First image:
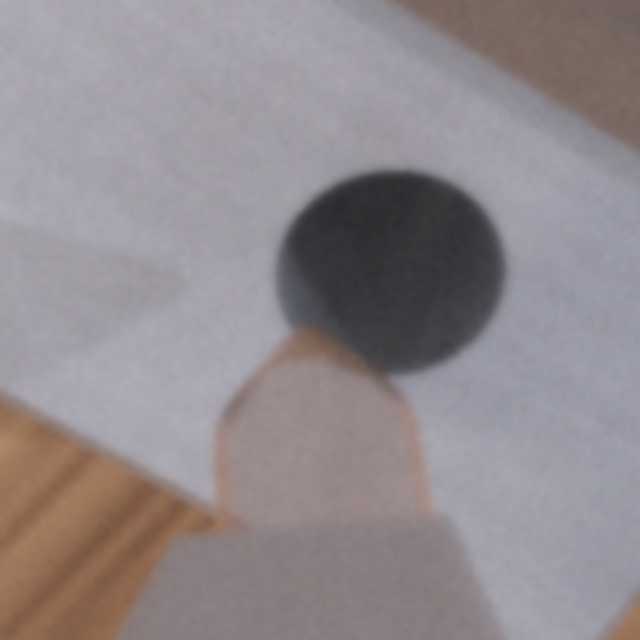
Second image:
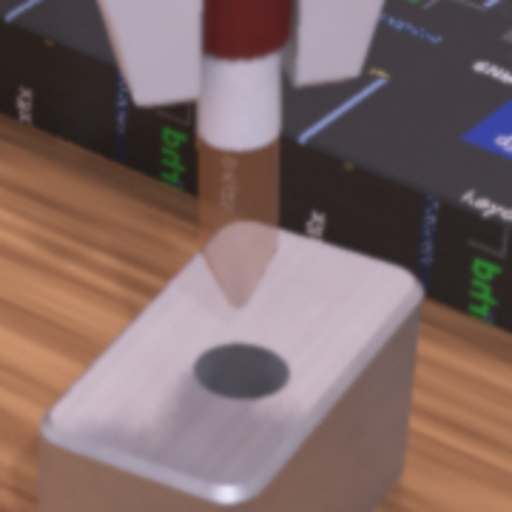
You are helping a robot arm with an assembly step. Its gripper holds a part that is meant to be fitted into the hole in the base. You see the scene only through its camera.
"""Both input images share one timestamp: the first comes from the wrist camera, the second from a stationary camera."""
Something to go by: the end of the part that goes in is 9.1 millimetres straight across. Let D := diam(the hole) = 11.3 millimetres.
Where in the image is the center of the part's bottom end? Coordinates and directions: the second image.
(238, 302)

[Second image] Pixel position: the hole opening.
(241, 371)

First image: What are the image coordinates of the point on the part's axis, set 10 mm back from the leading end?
(319, 470)

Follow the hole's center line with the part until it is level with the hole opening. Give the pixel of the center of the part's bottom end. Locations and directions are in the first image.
(298, 280)

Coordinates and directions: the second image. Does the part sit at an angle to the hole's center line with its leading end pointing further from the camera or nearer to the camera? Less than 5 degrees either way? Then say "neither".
neither

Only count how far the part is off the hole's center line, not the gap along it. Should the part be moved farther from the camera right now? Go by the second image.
No

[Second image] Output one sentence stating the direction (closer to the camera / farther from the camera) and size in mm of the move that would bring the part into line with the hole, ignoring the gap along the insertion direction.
Move it 4.4 mm closer to the camera.

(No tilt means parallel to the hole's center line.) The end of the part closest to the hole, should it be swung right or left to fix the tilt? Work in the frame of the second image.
It should be swung left.

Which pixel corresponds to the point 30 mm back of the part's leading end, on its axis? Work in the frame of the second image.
(238, 84)

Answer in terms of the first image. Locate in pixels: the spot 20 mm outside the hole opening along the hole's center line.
(428, 491)

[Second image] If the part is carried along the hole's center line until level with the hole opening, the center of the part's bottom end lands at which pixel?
(234, 349)

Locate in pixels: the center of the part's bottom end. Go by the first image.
(306, 347)

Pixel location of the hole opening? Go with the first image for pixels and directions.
(390, 274)
